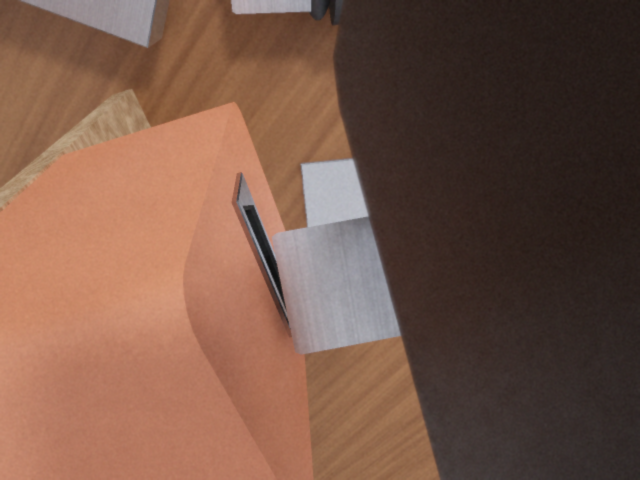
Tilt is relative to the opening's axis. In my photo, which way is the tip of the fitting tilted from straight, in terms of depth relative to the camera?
Toward the camera
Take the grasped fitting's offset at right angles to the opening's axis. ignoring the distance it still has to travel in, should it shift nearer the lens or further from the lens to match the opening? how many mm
further from the lens, 4 mm
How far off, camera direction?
4 mm too close to the camera.
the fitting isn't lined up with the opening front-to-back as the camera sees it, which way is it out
forward, toward the camera
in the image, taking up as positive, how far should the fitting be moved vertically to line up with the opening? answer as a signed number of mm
+10 mm
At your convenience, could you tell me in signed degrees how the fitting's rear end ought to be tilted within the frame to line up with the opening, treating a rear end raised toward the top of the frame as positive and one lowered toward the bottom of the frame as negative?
+5.1°
